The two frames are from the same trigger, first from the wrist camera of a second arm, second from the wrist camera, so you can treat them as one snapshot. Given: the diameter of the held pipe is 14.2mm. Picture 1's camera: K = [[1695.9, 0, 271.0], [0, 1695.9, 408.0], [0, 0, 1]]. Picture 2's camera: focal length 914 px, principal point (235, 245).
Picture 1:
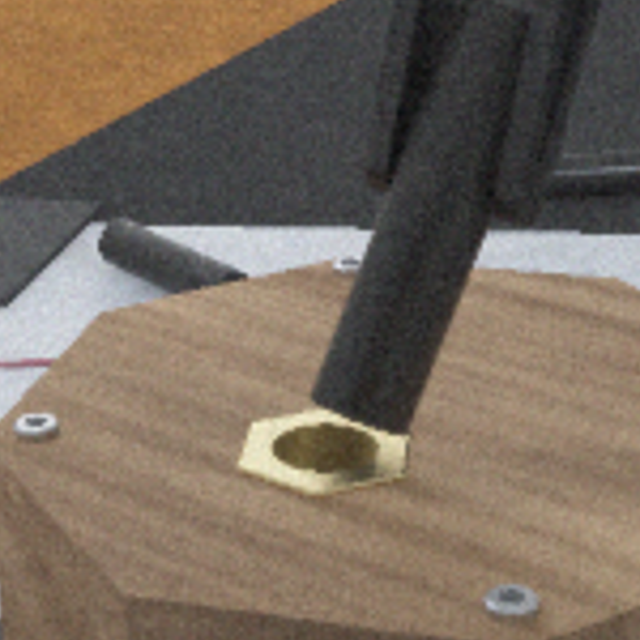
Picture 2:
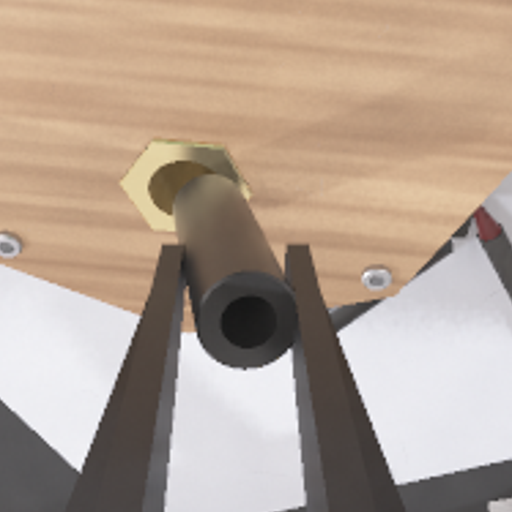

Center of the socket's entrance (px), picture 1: (324, 447)
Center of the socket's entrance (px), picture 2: (186, 190)
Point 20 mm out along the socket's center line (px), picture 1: (324, 313)
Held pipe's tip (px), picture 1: (357, 415)
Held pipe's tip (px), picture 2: (209, 210)
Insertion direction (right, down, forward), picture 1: [0.02, 0.90, 0.44]

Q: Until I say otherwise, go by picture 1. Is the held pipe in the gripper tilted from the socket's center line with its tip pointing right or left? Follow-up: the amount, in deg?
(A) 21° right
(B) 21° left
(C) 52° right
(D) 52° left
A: B

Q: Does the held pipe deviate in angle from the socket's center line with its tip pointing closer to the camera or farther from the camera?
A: Closer

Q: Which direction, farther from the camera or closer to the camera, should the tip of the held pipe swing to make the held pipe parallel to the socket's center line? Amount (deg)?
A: Farther, 17°
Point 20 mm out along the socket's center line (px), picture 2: (176, 261)
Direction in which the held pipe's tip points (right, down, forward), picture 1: [-0.35, 0.92, 0.16]
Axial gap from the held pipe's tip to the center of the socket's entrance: 6.0 mm
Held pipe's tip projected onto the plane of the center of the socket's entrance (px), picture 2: (212, 190)
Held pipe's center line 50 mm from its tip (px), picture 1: (496, 61)
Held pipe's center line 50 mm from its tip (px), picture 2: (242, 304)
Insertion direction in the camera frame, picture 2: [0.05, -0.68, 0.73]

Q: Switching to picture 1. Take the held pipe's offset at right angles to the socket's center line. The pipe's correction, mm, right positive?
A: -4.5 mm

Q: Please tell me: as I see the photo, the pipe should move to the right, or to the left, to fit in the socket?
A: To the left
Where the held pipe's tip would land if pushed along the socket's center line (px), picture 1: (357, 455)

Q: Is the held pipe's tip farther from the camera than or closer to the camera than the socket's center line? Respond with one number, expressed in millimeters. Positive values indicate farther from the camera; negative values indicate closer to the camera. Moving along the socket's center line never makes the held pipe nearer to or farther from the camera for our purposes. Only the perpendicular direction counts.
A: -2.4

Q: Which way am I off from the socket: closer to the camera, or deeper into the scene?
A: Closer to the camera.
